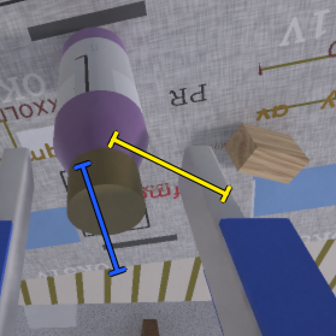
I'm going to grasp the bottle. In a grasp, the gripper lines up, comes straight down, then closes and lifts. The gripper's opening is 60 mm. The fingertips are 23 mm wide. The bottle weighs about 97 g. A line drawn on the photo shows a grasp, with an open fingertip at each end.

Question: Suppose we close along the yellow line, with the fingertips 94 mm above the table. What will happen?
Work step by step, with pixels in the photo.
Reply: Open fingertips: [113, 139] and [226, 194]
Way in: a finger hits the bottle at [98, 199].
Answer: A finger hits the bottle on the way in.
